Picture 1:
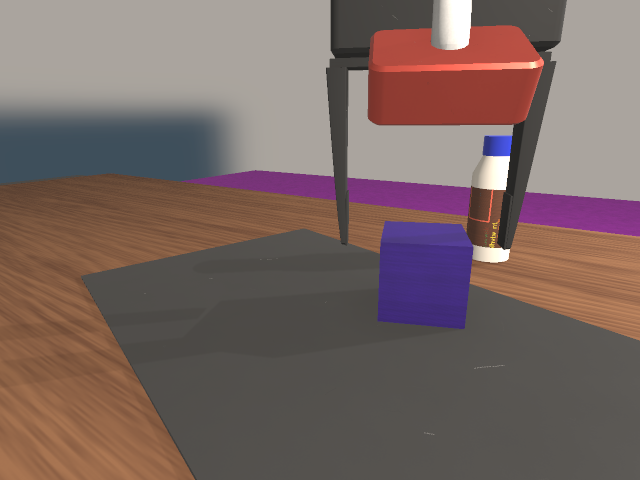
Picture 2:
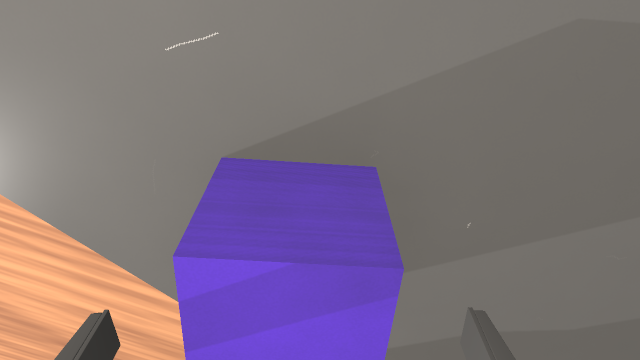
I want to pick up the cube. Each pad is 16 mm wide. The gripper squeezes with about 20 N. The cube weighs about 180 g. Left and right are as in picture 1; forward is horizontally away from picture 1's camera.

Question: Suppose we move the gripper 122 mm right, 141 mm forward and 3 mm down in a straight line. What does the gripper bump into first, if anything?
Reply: Nothing
